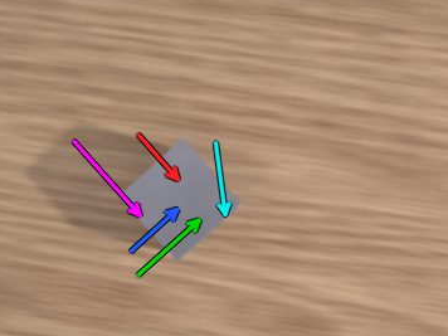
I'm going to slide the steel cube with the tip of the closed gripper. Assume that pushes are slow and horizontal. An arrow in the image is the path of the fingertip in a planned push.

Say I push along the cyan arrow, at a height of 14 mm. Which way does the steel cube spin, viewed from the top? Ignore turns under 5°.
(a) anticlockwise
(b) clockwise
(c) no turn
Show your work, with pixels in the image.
The push goes from (215, 142) to (225, 214).
In the image, it goes mostly down.
The center of mass is at (183, 202).
The push's line passes right of the center of mass.
Pushing down, right of the center of mass, turns it clockwise.
Answer: b
